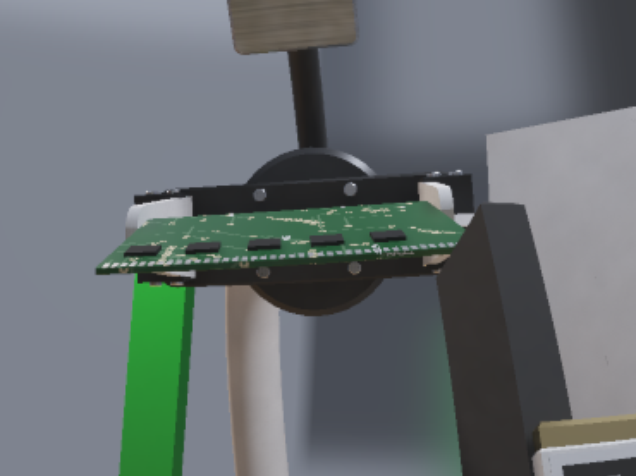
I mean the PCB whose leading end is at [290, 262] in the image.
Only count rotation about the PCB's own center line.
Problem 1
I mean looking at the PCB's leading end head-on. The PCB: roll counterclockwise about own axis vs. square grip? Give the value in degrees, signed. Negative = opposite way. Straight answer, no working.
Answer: -1
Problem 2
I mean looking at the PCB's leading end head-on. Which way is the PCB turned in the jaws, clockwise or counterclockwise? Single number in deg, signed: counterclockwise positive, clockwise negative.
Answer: -1
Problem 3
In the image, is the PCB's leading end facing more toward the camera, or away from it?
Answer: toward
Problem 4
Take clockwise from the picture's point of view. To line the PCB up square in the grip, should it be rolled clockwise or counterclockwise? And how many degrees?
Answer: counterclockwise, 1°
